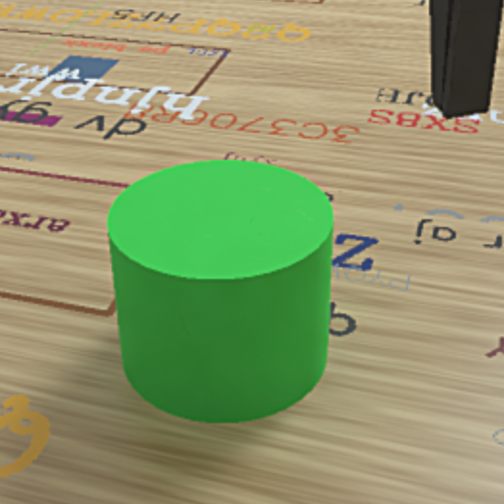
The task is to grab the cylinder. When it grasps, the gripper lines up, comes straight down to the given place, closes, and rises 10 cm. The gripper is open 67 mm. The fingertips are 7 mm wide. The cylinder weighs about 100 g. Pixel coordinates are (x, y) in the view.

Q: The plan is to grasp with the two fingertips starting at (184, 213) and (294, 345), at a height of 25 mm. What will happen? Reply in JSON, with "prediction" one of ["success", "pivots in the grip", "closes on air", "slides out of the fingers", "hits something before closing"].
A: {"prediction": "success"}
